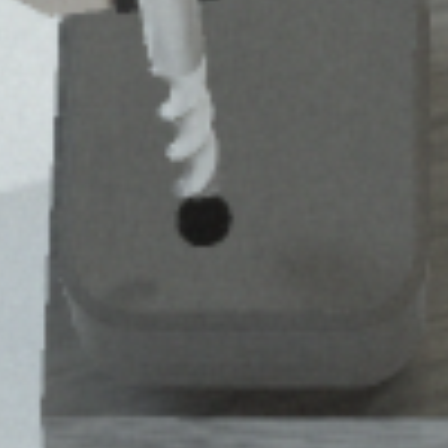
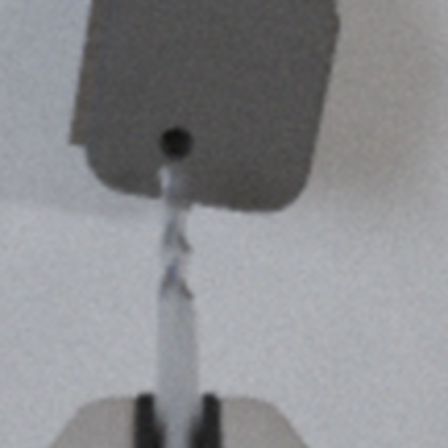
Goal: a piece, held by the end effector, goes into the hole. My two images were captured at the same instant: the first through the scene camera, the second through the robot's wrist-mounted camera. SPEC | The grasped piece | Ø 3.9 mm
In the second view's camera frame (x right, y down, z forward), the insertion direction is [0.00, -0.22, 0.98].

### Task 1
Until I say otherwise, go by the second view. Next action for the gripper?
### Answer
It's lined up and straight, so guide it straight in.
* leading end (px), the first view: (197, 187)
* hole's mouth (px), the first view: (204, 219)
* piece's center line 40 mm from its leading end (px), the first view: (170, 14)
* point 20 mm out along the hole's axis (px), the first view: (192, 143)
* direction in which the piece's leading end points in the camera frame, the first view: [-0.02, 0.43, 0.90]
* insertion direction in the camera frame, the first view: [-0.02, 0.43, 0.90]
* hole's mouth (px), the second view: (176, 143)
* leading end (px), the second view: (176, 172)
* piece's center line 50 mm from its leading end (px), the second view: (178, 426)
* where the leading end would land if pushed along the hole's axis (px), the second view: (175, 143)
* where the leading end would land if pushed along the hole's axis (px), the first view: (202, 219)
